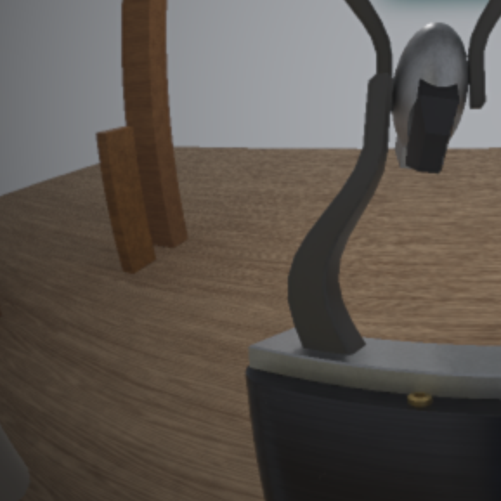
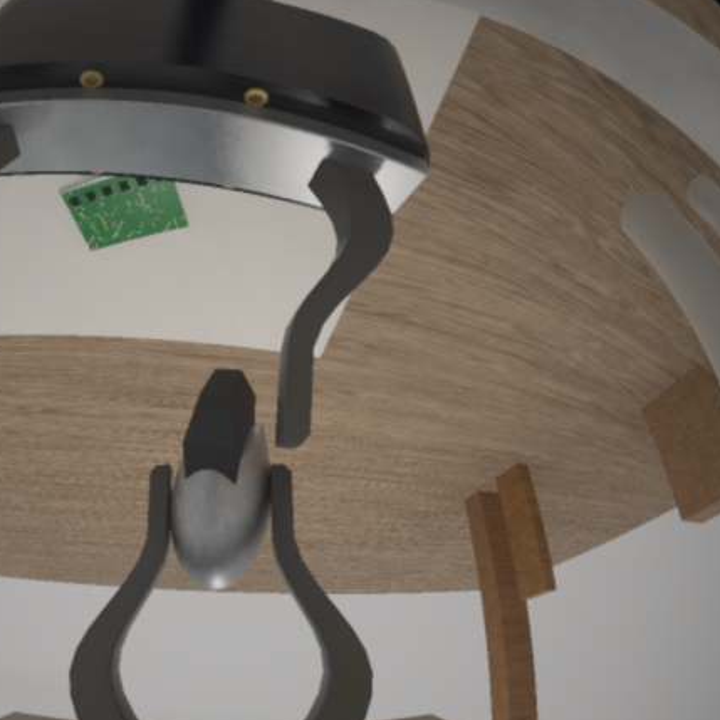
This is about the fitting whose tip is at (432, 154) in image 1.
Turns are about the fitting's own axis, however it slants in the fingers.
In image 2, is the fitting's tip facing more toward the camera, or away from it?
Toward
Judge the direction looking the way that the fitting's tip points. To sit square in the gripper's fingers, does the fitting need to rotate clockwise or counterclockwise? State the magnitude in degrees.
Clockwise, 11.6°
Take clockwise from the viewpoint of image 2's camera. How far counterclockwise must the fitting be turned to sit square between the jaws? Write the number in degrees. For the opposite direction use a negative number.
11.6
